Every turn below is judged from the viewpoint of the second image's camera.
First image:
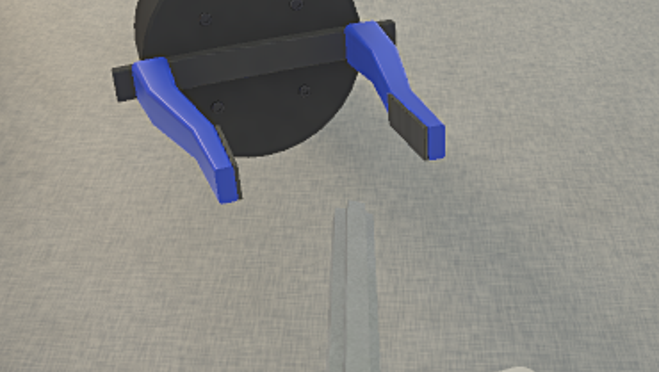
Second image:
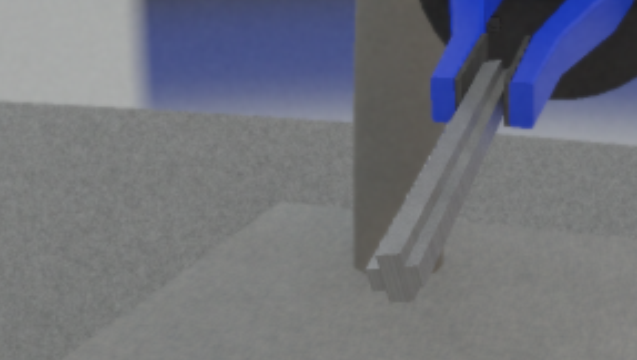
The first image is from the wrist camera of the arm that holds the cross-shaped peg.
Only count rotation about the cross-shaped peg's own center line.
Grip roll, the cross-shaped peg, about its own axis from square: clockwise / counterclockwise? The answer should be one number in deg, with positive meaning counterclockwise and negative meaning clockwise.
+12
